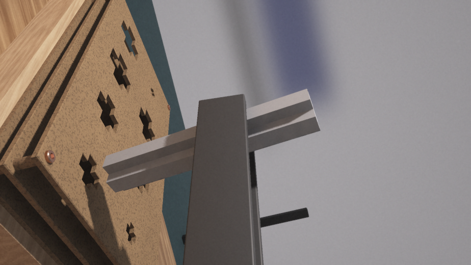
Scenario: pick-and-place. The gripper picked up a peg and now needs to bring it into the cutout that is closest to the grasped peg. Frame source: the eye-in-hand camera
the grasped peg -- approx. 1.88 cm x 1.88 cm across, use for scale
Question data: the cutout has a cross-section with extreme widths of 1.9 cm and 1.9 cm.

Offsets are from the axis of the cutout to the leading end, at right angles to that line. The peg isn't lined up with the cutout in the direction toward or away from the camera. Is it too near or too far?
Too near
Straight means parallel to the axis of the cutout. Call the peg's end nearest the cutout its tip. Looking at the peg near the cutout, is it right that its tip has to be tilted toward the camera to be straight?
Yes
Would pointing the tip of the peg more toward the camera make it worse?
No
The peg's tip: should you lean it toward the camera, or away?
toward
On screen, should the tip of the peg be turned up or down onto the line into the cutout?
up
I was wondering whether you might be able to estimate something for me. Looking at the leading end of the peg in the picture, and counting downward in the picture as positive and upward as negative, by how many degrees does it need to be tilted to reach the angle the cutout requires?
-4°
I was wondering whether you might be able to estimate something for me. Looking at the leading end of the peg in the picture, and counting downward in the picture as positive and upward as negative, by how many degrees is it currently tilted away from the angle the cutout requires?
+4°
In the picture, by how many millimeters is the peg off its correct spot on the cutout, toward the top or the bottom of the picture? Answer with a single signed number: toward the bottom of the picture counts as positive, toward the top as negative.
+3.9 mm
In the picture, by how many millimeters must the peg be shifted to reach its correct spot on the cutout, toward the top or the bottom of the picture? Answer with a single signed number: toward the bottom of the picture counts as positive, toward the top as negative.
-3.9 mm
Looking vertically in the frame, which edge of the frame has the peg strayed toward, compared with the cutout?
The bottom edge
